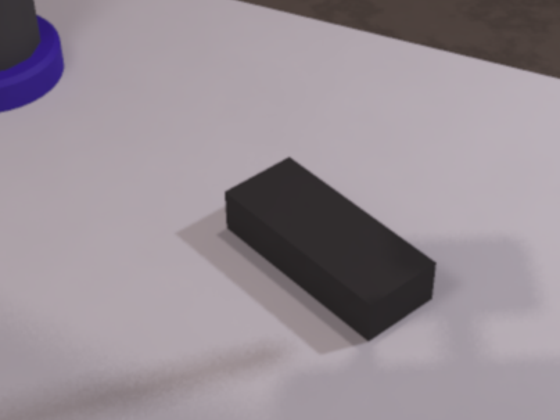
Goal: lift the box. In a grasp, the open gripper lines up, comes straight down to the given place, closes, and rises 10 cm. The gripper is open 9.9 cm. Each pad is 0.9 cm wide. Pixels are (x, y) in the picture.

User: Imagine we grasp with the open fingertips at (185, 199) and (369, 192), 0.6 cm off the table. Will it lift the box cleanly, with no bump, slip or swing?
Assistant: No
